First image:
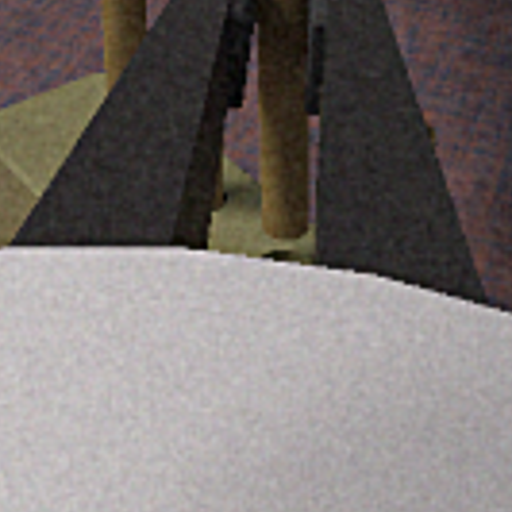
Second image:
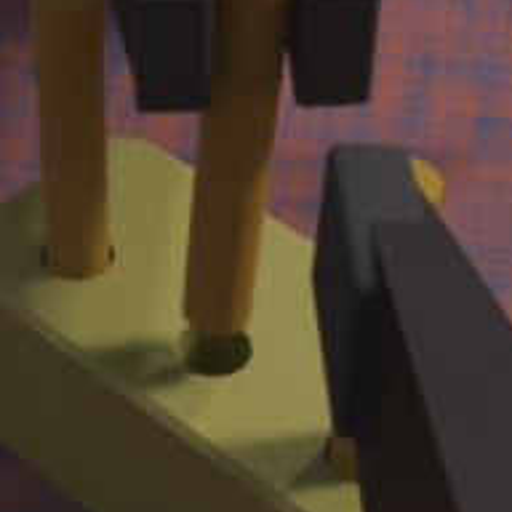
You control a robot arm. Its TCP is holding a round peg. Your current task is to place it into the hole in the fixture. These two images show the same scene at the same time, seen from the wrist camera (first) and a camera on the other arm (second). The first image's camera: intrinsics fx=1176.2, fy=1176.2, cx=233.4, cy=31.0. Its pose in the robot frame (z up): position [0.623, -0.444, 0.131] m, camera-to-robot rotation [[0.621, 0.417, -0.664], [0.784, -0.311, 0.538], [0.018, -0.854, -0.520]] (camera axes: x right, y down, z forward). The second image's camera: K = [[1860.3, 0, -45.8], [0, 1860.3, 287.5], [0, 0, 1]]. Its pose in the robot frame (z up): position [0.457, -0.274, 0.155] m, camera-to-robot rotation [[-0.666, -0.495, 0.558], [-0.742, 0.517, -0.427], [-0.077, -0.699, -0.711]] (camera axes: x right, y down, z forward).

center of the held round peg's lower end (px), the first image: [286, 224]
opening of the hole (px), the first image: [284, 268]
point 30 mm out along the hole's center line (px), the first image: [294, 79]
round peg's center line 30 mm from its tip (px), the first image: [283, 27]
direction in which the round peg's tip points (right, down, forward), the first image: [0.03, 0.86, 0.51]
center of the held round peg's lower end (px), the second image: [216, 310]
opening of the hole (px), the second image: [213, 348]
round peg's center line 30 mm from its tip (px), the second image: [244, 53]
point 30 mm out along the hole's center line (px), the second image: [221, 105]
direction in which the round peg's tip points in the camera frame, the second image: [0.02, 0.70, 0.72]
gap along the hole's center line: 0.0064 m
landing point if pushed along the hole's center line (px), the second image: [215, 357]
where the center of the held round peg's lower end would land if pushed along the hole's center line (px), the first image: [284, 261]

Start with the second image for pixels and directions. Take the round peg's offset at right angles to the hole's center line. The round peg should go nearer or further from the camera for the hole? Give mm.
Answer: Further, 1.2 mm.

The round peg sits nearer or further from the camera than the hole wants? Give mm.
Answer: Nearer, 1.2 mm.
